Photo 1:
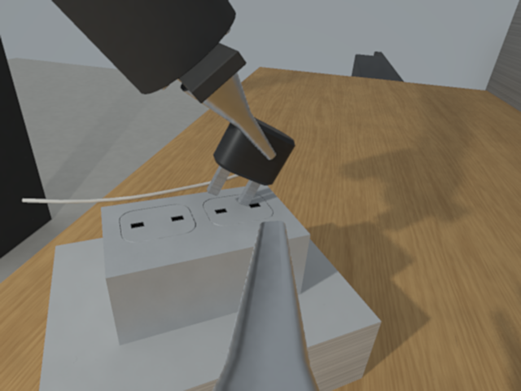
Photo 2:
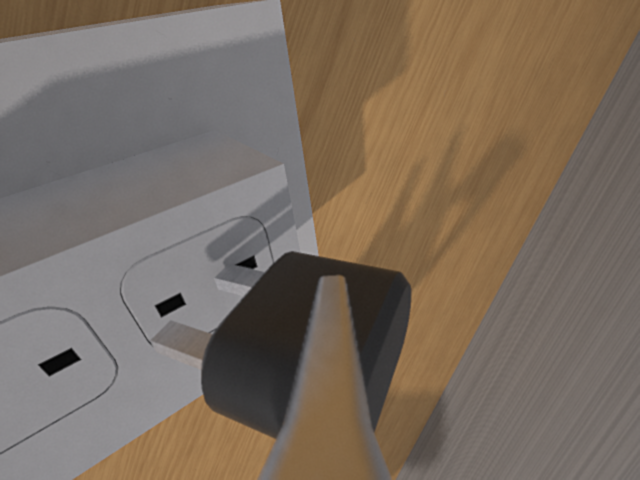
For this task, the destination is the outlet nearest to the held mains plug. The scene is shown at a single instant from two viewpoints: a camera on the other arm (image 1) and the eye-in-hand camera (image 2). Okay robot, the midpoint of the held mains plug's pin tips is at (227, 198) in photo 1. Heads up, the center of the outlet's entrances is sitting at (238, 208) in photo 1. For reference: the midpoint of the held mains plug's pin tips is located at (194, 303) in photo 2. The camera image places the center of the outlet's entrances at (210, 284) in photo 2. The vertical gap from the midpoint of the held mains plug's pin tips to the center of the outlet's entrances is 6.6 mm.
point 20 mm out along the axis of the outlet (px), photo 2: (243, 326)
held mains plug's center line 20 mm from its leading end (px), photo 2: (261, 323)
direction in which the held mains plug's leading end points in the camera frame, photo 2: [-0.90, -0.16, 0.40]
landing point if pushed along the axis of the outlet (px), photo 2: (185, 289)
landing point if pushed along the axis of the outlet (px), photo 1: (227, 208)
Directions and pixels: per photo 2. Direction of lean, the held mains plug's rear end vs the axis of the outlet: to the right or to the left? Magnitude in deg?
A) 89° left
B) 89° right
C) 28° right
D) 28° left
C
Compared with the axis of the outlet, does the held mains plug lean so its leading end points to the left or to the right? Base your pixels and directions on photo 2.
left
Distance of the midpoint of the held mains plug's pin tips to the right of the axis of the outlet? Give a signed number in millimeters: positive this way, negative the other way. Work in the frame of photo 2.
-5.7
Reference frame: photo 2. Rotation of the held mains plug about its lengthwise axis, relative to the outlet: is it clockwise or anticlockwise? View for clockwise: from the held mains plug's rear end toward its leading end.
clockwise
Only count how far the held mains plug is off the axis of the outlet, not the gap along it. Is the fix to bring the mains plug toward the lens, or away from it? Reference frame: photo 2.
Away from the lens, 3.2 mm.
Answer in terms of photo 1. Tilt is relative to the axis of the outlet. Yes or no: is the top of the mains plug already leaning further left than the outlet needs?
no
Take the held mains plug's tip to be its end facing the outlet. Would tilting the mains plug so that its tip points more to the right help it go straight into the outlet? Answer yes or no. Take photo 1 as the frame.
yes
